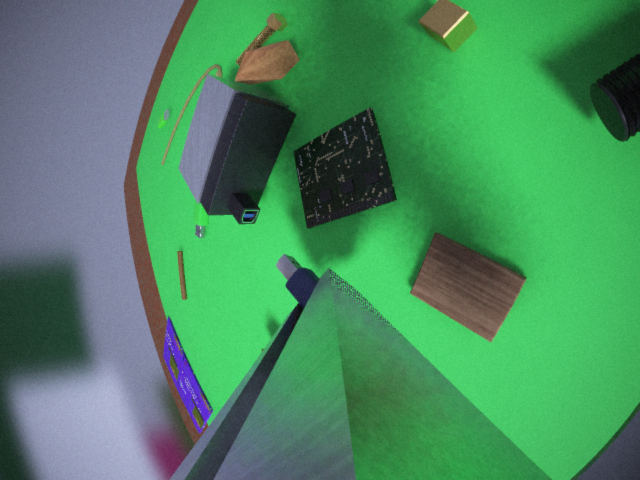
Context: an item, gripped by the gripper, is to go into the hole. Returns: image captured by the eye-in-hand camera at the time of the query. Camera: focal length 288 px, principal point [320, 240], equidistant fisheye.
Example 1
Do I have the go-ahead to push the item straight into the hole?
Not yet. Turn the item 22° counterclockwise, as seen from its tail end. Shift the item 3.6 mm away from the camera. Then push it straight in.
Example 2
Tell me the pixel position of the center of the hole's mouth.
[249, 216]
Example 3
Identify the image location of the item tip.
[283, 260]
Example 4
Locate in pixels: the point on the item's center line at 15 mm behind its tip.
[302, 282]
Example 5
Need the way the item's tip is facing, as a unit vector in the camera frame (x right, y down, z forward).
[-0.61, -0.60, 0.52]
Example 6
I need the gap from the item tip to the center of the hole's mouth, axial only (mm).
39.2
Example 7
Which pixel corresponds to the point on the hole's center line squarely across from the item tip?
[286, 263]
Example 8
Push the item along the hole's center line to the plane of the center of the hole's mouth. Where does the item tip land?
[246, 213]
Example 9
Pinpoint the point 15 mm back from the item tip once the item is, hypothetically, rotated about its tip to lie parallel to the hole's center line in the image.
[301, 283]
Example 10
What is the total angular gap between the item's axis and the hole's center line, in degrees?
2
